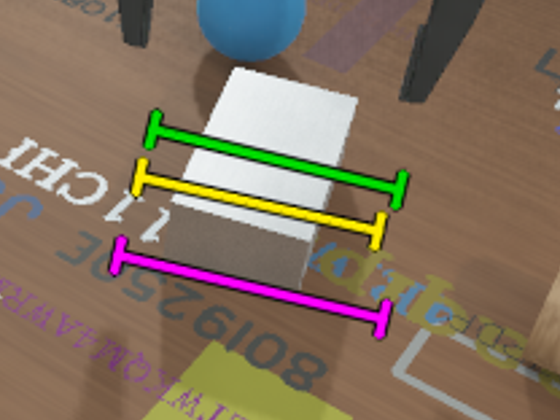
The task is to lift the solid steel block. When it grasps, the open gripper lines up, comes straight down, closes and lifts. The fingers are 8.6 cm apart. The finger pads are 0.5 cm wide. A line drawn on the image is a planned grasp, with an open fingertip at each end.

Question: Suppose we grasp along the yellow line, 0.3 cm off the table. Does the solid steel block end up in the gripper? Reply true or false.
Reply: true
